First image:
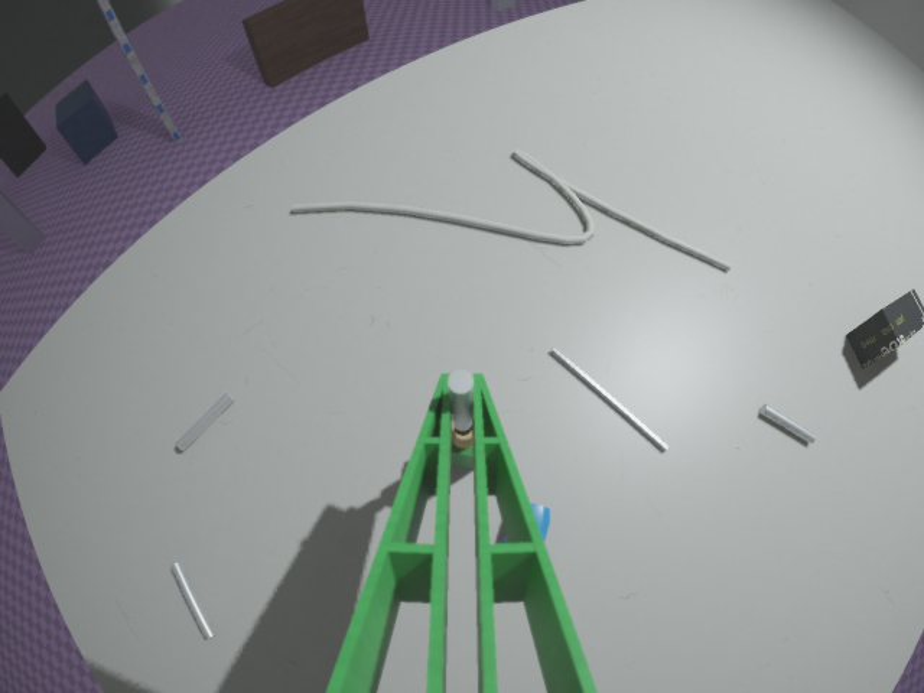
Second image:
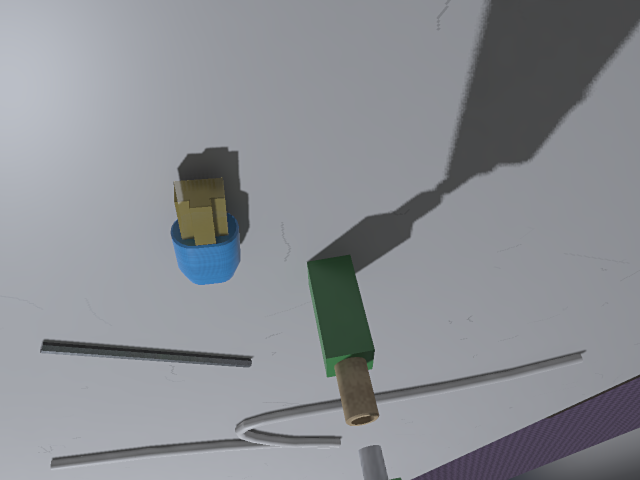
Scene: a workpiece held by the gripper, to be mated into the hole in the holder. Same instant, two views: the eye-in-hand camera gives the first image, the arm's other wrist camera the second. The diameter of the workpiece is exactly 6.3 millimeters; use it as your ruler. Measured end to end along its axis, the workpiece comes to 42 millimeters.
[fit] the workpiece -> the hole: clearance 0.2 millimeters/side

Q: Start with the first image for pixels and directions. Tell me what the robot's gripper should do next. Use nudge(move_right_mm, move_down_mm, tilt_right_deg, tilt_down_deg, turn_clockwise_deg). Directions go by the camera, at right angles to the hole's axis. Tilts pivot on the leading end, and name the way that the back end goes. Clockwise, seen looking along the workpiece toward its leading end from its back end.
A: nudge(0.0, -0.1, 0, 0, 0)
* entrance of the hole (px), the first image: [463, 426]
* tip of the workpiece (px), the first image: [462, 421]
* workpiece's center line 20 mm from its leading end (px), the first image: [461, 405]
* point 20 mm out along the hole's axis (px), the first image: [462, 412]
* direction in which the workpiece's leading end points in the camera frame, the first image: [0.01, 0.40, 0.91]
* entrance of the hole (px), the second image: [362, 420]
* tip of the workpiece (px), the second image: [369, 448]
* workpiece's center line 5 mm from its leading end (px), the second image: [373, 468]
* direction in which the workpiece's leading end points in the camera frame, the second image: [-0.18, -0.79, 0.58]
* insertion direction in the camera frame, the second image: [-0.18, -0.79, 0.58]
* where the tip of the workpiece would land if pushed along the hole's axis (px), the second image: [362, 420]
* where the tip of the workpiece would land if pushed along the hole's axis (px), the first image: [463, 427]
